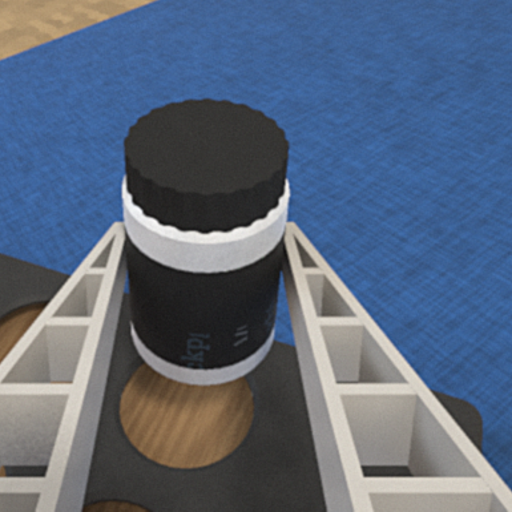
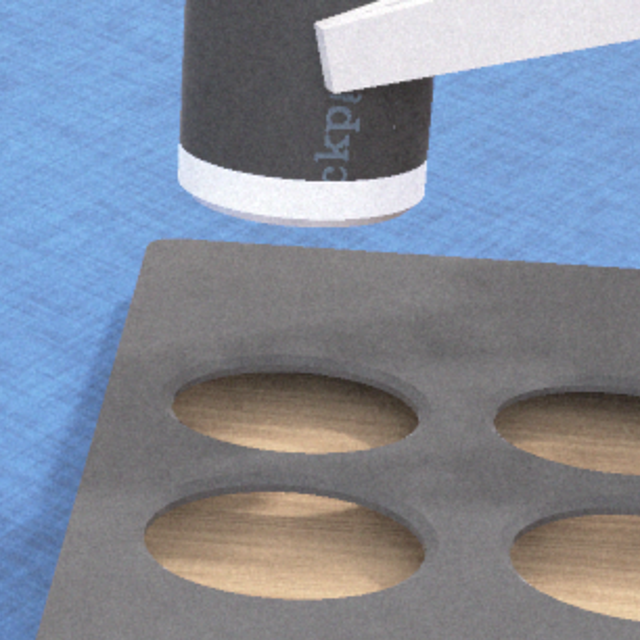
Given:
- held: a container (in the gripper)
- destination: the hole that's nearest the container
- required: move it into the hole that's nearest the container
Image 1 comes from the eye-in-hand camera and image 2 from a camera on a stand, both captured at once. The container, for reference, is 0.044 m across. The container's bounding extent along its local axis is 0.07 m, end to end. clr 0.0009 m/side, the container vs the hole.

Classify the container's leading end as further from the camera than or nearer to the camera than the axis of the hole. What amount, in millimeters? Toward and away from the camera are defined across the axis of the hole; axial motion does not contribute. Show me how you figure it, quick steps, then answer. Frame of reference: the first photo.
The first photo: leading end at [202, 326], hole at [186, 399]
The second photo: leading end at [300, 194], hole at [296, 401]
Let g be the gap along the axis, d the offset away from the first photo's camera, and s the offset to the right in the first photo
s ≈ 5.0 mm
In the first photo it looks 20.8 mm out along the axis: 0.56 g + 0.83 d - 0.02 s = 20.8
In the second photo it looks 36.9 mm out along the axis: 0.93 g - 0.13 d + 0.33 s = 36.9
Solving: g = 37.9 mm, d = -0.4 mm
Final answer: Nearer, 0.4 mm
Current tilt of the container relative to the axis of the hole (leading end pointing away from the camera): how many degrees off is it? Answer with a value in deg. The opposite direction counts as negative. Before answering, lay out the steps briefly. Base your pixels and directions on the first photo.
If it were straight, the container would be seen about 40° from end-on
It's seen about 40° from end-on
Its rear end leans 40 - 40 = 0°
Final answer: 0
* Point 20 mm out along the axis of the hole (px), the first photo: [186, 362]
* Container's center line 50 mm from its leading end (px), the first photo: [205, 202]
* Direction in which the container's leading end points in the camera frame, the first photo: [-0.01, 0.84, 0.54]
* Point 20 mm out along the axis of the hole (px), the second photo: [302, 297]
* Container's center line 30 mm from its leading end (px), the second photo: [311, 25]
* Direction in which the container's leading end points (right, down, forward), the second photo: [-0.06, 0.90, 0.44]
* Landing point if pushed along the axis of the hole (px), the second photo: [288, 391]
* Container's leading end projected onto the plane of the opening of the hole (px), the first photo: [201, 400]
